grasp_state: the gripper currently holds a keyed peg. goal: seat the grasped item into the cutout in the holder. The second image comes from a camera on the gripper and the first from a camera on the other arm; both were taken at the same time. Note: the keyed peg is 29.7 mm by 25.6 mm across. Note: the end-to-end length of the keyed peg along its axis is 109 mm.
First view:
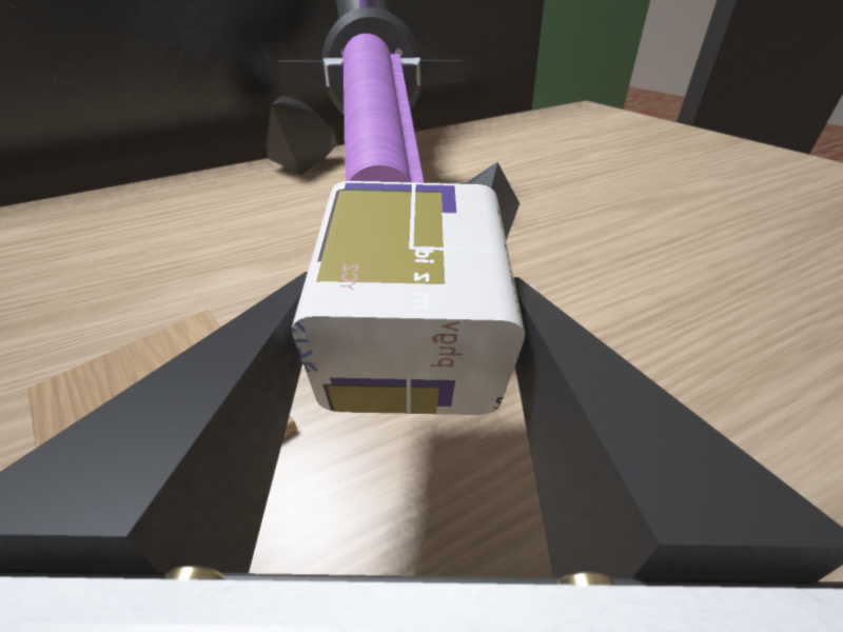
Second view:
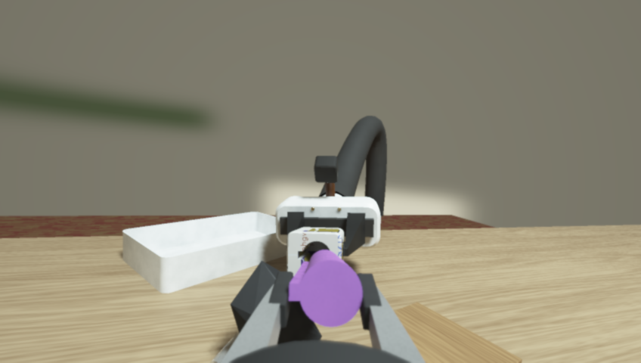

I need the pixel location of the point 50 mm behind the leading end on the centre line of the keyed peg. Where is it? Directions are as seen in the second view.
[326, 274]
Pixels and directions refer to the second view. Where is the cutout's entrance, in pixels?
[316, 255]
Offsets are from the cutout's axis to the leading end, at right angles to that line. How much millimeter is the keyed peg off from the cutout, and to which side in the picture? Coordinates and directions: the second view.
10.9 mm to the right
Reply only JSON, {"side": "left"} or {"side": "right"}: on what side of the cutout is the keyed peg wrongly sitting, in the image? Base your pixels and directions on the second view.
{"side": "right"}
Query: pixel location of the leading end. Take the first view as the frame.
[379, 194]
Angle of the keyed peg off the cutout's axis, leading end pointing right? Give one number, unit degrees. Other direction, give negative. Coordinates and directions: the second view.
-8
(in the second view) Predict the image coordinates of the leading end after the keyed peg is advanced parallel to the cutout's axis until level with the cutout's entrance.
[328, 259]
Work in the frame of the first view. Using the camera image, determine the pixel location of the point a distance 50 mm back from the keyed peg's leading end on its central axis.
[373, 122]
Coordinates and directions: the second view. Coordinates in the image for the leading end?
[324, 266]
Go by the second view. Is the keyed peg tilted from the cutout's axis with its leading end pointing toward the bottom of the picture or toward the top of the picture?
Down
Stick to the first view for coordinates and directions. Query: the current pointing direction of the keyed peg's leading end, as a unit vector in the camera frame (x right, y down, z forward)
[0.12, 0.83, -0.55]
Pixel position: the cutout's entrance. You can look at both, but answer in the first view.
[405, 238]
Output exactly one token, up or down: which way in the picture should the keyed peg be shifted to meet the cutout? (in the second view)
up
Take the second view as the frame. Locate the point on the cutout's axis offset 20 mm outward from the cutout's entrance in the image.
[313, 260]
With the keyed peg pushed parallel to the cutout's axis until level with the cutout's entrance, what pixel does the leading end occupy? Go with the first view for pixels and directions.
[372, 244]
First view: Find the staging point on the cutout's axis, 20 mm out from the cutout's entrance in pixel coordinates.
[407, 204]
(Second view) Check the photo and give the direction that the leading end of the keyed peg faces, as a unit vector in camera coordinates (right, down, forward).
[0.01, 0.20, 0.98]
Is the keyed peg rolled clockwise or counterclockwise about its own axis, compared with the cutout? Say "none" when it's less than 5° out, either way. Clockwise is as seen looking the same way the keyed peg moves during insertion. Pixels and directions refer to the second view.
none
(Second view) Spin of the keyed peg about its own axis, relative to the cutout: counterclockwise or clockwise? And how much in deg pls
0°
